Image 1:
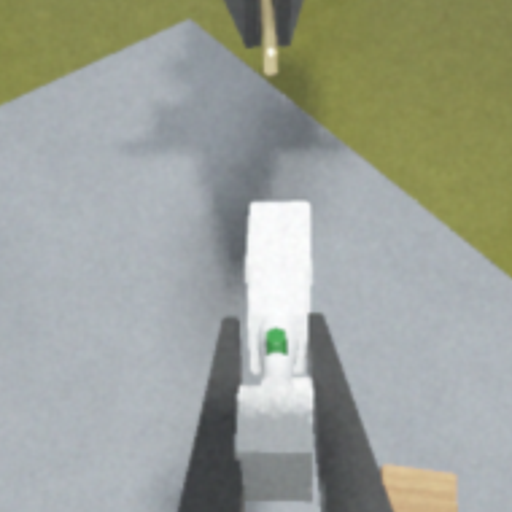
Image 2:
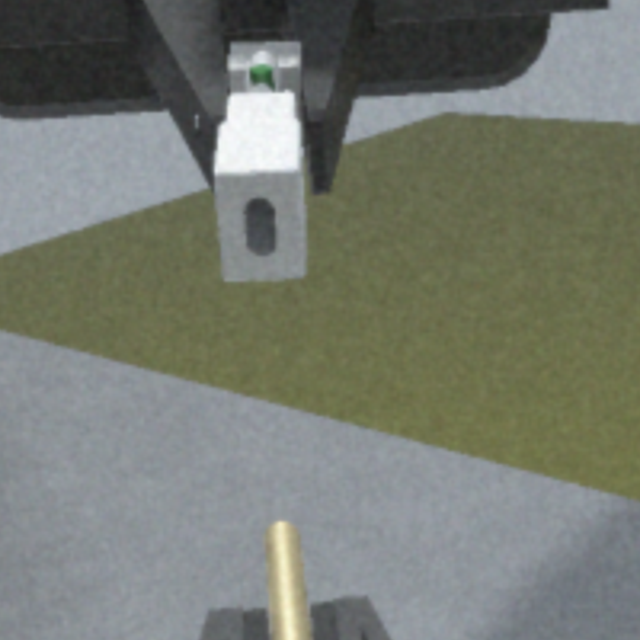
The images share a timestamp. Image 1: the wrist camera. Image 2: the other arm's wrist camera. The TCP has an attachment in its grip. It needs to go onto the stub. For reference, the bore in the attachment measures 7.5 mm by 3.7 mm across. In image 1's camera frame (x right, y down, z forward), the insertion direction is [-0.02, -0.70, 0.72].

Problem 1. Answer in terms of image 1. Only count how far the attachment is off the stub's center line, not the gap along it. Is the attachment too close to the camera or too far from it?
Too close
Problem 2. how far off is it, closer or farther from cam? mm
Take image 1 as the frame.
closer, 3.7 mm
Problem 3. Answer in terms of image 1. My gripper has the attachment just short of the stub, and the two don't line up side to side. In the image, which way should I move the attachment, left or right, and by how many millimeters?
Right, 0.7 mm
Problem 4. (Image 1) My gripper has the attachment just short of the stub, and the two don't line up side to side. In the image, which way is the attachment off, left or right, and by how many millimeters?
Left, 0.7 mm
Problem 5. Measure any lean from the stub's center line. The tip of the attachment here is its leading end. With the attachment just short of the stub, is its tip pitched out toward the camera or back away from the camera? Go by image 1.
Back away from the camera
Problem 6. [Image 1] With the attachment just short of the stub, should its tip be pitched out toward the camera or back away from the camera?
Out toward the camera
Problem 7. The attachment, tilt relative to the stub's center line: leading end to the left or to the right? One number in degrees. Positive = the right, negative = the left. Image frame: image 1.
4
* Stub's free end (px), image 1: (271, 64)
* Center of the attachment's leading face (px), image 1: (280, 232)
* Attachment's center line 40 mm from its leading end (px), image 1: (276, 416)
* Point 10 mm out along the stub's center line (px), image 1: (272, 87)
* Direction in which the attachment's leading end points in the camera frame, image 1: [0.05, -0.68, 0.73]
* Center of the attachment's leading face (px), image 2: (260, 227)
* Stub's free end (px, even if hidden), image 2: (283, 550)
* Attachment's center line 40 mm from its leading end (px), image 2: (266, 107)
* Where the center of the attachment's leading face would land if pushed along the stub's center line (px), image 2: (290, 514)
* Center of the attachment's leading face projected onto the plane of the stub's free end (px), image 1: (267, 50)
